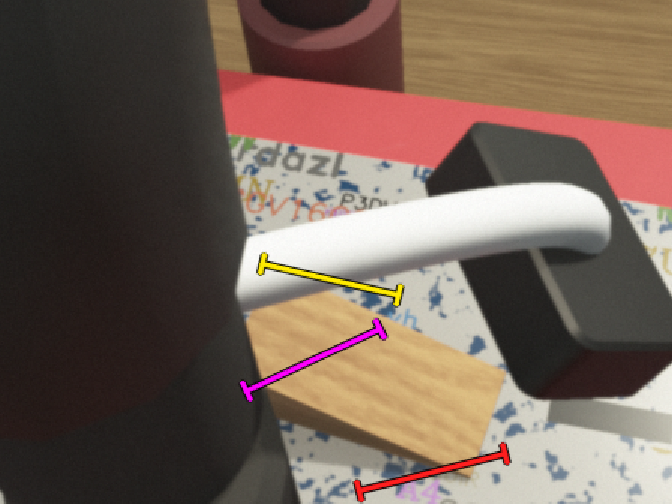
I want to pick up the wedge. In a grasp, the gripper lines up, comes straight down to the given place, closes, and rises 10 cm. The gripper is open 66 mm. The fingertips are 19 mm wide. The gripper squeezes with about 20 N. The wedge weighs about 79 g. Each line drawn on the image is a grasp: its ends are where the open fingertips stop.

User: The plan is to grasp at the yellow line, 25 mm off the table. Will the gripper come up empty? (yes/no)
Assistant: yes
